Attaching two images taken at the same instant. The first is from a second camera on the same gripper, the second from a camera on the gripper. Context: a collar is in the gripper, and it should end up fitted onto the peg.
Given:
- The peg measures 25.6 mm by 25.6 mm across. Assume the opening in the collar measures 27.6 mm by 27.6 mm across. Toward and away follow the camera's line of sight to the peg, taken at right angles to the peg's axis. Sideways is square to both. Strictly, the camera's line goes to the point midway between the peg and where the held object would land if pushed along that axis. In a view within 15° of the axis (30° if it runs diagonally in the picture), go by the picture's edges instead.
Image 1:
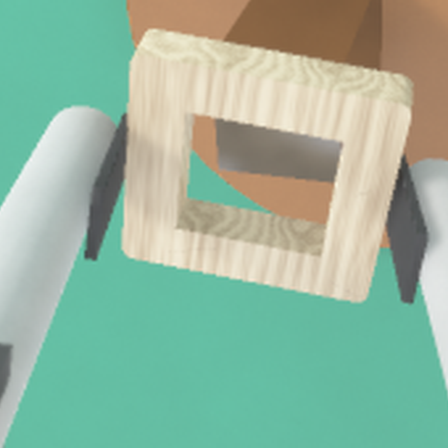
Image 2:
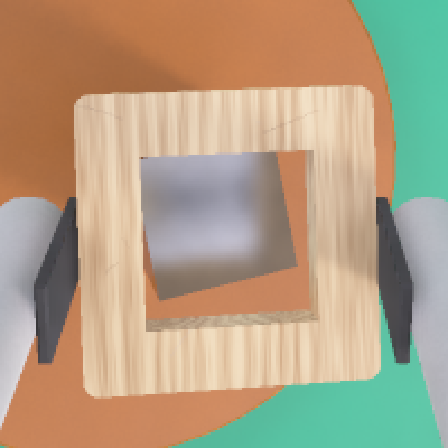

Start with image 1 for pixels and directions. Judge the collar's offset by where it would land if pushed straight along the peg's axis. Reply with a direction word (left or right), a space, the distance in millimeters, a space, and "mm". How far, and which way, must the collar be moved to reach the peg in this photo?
left 0.6 mm

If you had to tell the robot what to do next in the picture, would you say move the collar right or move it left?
I'd say move it left.

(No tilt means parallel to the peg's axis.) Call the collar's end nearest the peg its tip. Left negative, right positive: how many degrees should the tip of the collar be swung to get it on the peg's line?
7°

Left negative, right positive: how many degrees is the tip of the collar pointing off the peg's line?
-7°

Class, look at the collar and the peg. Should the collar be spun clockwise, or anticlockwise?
anticlockwise

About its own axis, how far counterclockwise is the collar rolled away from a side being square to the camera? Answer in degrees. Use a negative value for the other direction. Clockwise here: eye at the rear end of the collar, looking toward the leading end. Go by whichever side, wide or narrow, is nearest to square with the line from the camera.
5

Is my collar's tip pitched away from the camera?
No.

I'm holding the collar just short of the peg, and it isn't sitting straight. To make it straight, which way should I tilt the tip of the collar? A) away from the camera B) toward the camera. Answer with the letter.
A
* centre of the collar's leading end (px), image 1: [264, 156]
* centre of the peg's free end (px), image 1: [277, 122]
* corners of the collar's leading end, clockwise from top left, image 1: [144, 25], [415, 76], [369, 271], [134, 225]
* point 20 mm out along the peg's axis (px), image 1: [249, 179]
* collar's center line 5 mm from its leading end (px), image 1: [259, 173]
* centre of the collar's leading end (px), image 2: [225, 232]
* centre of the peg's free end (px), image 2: [216, 215]
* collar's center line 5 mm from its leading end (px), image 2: [228, 236]
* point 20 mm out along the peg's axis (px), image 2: [239, 240]
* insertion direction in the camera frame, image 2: [-0.23, -0.11, 0.97]
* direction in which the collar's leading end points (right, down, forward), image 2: [-0.13, -0.03, 0.99]
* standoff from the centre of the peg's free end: 12.6 mm
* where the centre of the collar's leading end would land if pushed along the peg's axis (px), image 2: [212, 217]
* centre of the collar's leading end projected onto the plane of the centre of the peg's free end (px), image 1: [280, 121]
